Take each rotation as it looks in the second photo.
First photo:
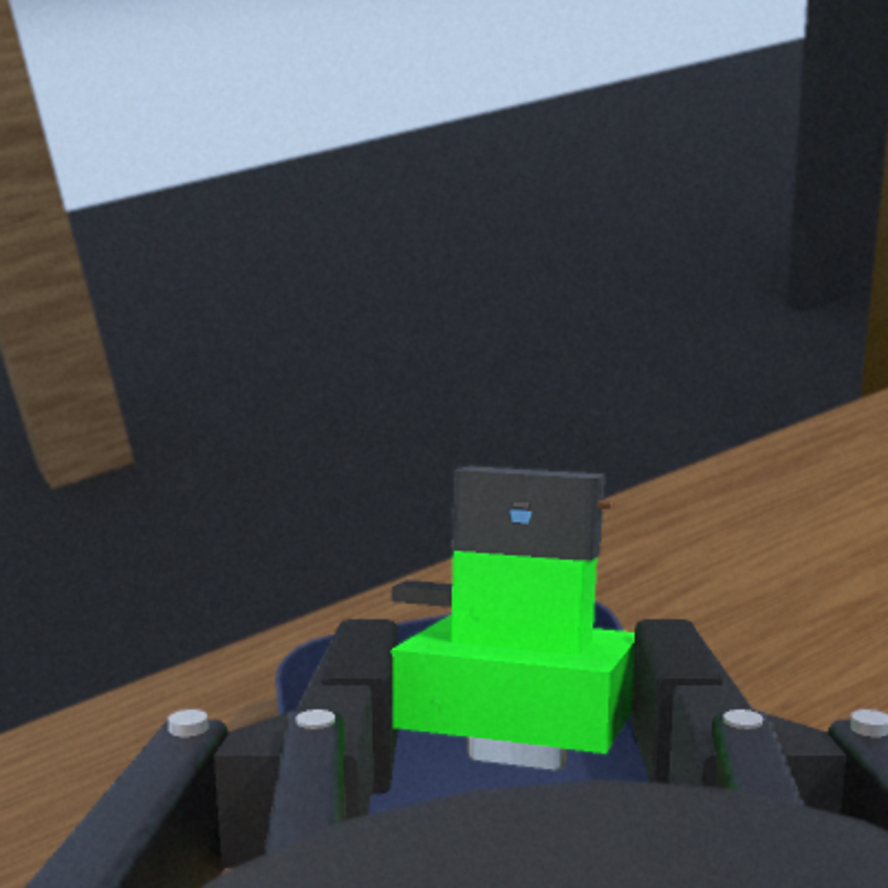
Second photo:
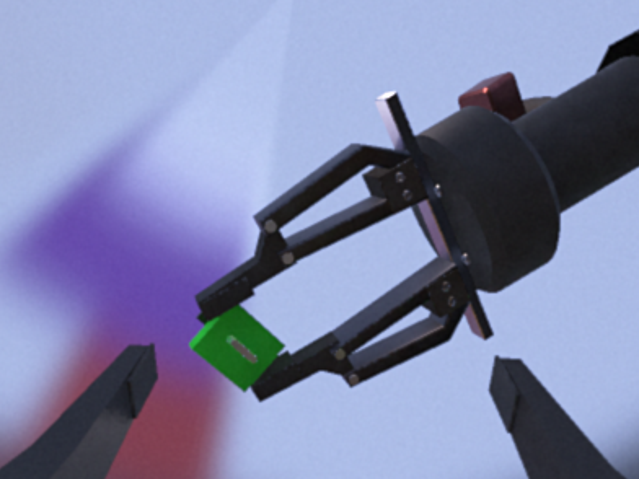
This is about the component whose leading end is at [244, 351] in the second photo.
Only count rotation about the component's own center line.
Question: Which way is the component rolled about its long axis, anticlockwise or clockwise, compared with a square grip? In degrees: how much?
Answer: 16° anticlockwise
